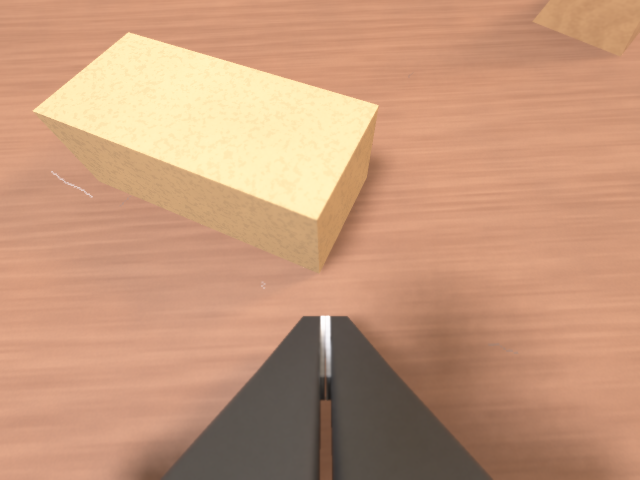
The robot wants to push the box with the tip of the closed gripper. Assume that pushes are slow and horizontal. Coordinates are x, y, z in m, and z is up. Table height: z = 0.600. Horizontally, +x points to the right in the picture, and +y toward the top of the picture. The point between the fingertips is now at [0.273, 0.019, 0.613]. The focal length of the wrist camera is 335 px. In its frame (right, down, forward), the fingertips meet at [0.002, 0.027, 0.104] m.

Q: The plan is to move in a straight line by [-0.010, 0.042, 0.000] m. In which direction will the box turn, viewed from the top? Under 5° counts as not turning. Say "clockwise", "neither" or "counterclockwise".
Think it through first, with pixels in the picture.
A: The push goes from [325, 326] to [296, 213].
In the picture, it goes mostly up.
The center of mass is at [220, 148]. Projected to the push's height, it's at [224, 159].
The push's line passes right of the center of mass.
Pushing up, right of the center of mass, turns it counterclockwise.
Answer: counterclockwise

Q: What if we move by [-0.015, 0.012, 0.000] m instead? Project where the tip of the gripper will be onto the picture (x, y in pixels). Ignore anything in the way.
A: [279, 291]

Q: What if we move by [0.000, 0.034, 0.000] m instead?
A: [324, 232]
